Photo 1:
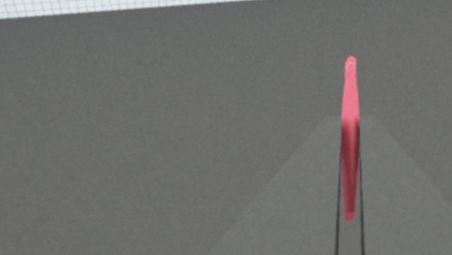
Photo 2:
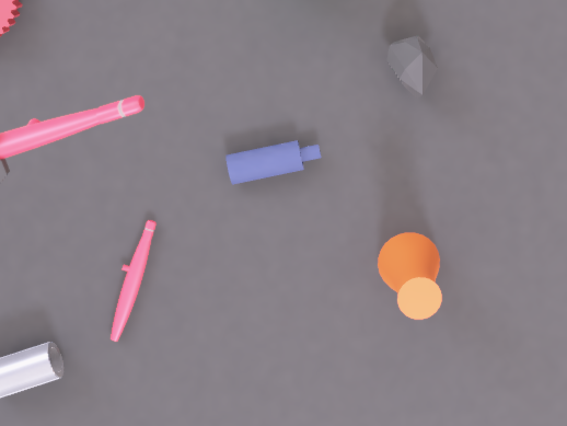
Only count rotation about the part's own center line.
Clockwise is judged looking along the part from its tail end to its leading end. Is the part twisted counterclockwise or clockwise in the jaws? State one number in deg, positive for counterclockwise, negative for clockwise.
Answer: -17
